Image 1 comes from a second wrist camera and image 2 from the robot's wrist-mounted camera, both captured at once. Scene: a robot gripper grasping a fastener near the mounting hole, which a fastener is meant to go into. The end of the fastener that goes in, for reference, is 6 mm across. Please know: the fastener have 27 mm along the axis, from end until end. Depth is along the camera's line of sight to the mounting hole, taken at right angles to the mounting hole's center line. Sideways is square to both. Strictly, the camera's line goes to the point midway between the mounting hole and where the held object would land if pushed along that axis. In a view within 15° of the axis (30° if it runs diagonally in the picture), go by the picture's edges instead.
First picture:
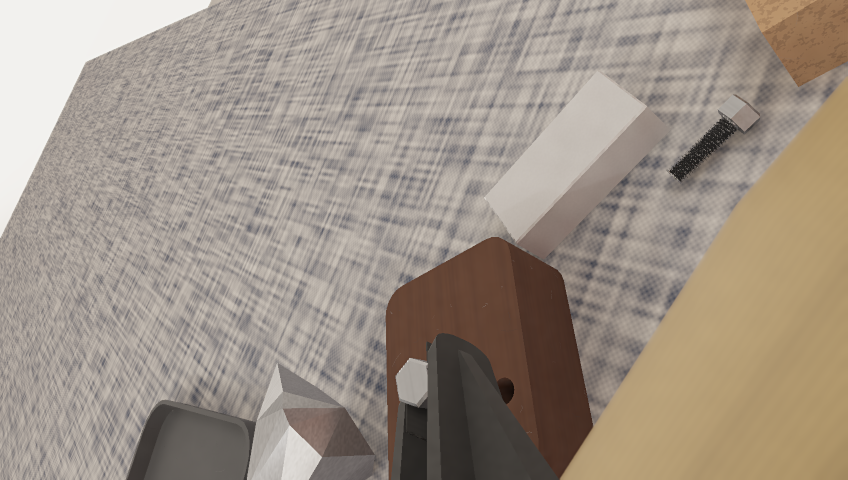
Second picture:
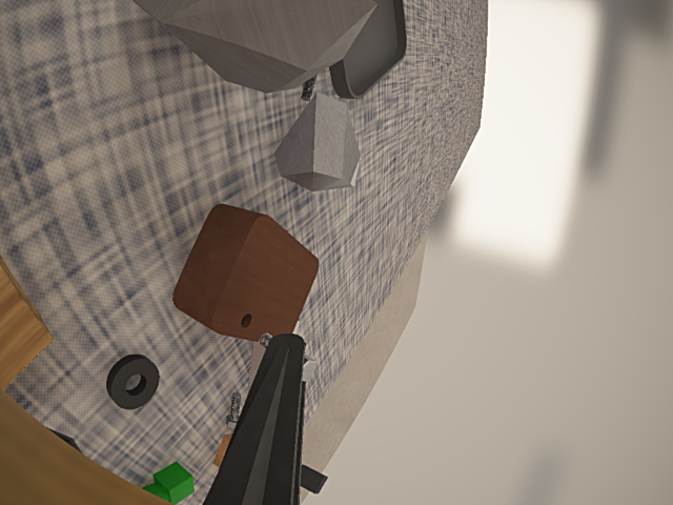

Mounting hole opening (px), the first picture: (503, 391)
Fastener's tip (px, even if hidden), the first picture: (477, 390)
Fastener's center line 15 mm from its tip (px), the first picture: (443, 386)
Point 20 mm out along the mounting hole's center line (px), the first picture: (451, 374)
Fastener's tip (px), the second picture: (264, 338)
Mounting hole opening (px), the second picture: (246, 320)
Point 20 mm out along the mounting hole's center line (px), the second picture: (281, 337)
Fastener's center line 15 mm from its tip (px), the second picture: (287, 356)
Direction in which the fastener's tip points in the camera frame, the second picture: [-0.74, -0.31, 0.59]
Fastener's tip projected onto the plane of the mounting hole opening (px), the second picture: (239, 325)
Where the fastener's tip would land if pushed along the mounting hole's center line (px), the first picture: (514, 402)
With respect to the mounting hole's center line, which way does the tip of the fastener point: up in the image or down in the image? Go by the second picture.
Up
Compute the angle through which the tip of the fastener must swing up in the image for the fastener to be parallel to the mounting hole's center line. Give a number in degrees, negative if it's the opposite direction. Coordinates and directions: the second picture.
-9.0
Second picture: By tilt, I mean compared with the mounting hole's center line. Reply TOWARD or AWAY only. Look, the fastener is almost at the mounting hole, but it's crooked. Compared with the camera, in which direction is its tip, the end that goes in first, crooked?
AWAY
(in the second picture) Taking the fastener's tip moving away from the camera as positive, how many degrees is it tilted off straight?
9.4°
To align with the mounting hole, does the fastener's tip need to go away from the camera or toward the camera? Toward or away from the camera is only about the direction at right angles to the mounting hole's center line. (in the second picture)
Away
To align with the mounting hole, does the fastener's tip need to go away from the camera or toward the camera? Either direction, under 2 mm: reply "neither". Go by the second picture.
Away
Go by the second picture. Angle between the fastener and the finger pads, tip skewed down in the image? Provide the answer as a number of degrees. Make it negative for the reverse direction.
-7.9
